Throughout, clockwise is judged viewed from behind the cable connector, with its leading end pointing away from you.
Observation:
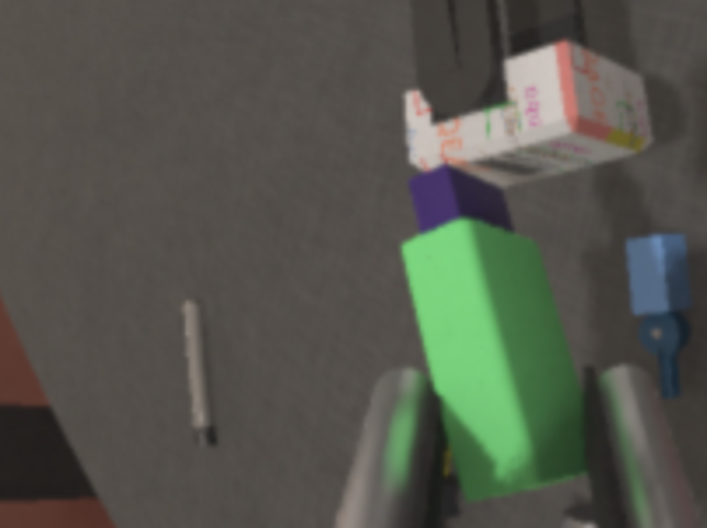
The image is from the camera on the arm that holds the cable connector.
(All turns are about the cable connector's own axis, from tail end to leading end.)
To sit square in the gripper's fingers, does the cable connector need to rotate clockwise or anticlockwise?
Clockwise

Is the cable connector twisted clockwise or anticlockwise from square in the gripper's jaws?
Anticlockwise

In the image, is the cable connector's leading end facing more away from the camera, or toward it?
Away
